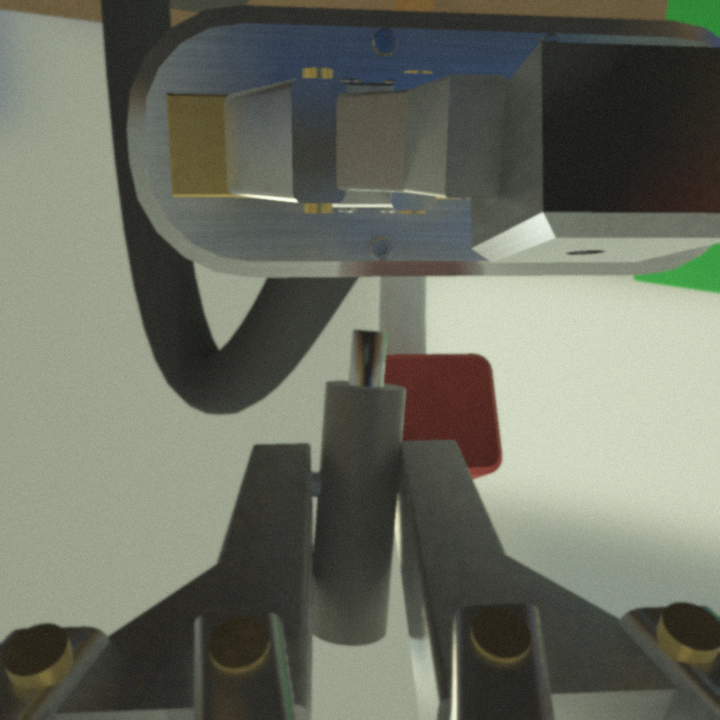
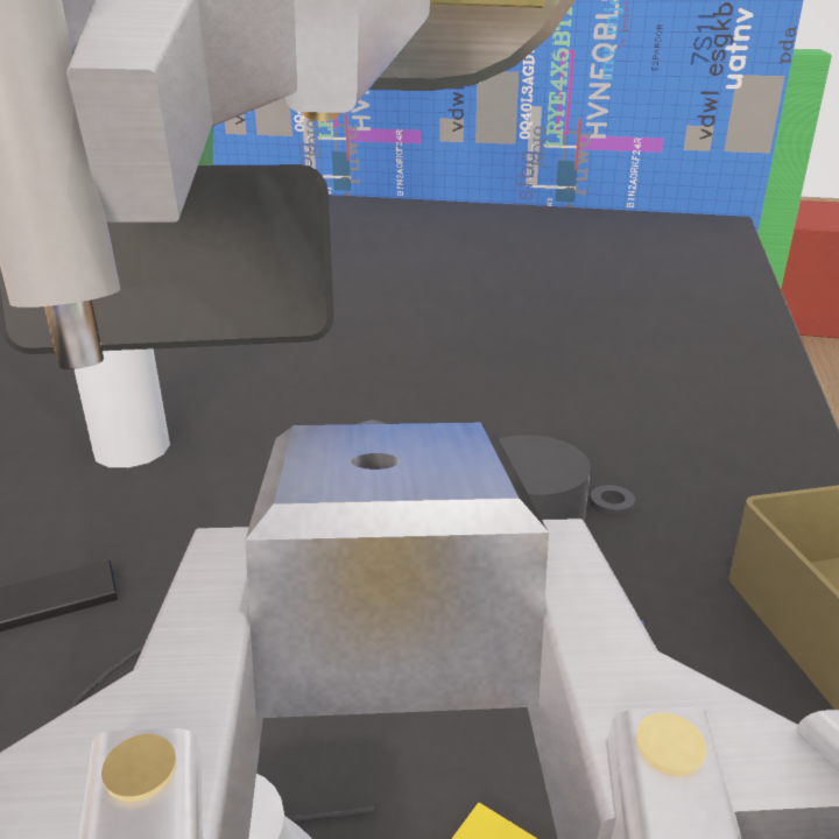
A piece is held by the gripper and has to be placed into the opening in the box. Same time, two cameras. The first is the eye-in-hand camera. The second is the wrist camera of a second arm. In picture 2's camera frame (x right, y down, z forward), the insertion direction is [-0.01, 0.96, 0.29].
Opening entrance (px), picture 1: (585, 252)
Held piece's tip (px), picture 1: (369, 330)
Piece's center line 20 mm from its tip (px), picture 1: (356, 503)
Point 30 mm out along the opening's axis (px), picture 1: (587, 498)
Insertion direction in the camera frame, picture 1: [-0.02, -1.00, -0.03]
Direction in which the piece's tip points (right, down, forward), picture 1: [0.07, -1.00, -0.06]
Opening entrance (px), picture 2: (375, 461)
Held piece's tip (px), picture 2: (81, 363)
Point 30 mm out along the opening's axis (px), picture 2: (372, 121)
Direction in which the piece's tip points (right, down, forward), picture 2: [0.08, 0.94, 0.34]
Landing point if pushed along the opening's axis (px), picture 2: (92, 457)
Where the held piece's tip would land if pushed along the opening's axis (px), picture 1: (368, 250)

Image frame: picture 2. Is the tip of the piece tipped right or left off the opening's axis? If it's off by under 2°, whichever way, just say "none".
Right

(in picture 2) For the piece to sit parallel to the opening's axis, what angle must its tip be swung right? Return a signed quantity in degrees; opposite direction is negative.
-5

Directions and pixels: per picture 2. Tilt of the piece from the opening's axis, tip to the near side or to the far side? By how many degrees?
Far side, 1°

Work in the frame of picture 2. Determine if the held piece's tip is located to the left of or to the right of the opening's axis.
Left

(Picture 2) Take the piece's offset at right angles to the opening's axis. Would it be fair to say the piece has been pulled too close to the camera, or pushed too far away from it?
pushed

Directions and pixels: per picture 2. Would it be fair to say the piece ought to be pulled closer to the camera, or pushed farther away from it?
pulled
